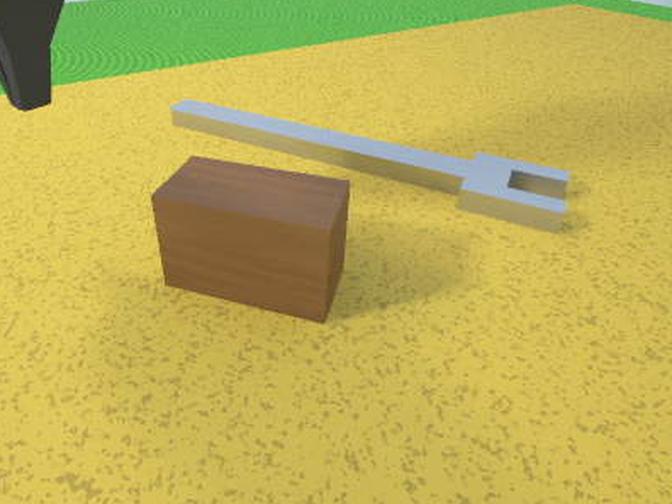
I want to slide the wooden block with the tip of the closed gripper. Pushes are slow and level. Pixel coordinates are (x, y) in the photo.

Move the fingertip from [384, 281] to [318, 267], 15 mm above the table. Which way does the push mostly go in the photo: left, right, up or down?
left

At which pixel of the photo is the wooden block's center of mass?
[254, 234]

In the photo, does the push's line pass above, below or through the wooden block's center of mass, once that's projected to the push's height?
Through it

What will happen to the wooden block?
It slides along with almost no turn.
